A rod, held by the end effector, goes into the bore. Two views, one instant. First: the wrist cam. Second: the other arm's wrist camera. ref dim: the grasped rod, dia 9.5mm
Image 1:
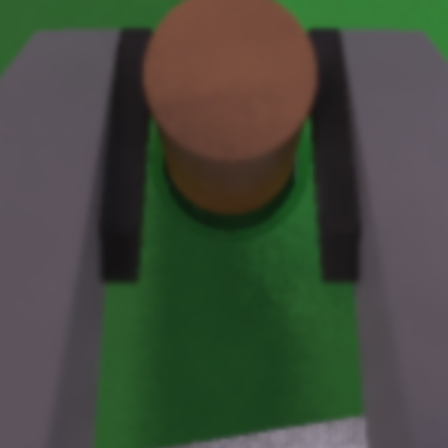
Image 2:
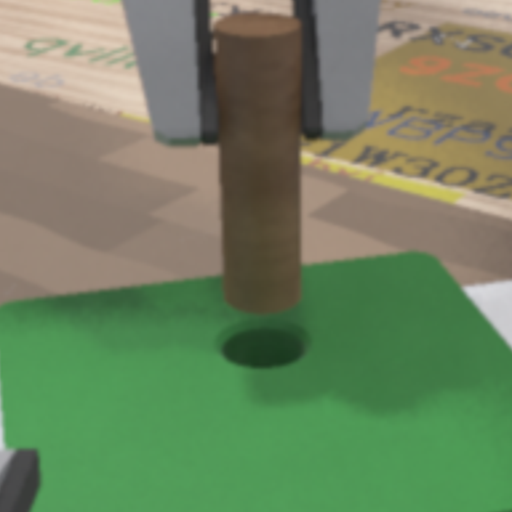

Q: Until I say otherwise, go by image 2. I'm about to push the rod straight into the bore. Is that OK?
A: Yes. It's lined up and straight, so slide it straight in.
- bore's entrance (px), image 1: [230, 159]
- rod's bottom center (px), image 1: [230, 146]
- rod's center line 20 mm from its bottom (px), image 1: [230, 107]
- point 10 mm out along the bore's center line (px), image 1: [230, 143]
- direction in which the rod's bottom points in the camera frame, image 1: [0.00, 0.33, 0.94]
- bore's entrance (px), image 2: [263, 342]
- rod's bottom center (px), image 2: [262, 294]
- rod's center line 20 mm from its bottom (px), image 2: [259, 140]
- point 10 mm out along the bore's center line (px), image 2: [261, 271]
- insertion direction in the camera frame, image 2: [0.00, 0.89, 0.45]
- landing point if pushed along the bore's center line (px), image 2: [263, 343]
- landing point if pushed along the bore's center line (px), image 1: [230, 157]
